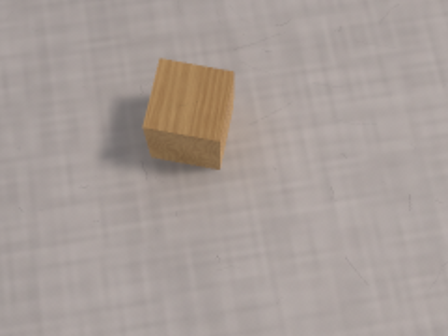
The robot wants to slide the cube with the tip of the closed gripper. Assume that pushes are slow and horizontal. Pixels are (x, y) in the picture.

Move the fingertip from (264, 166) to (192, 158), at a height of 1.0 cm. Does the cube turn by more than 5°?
Yes.
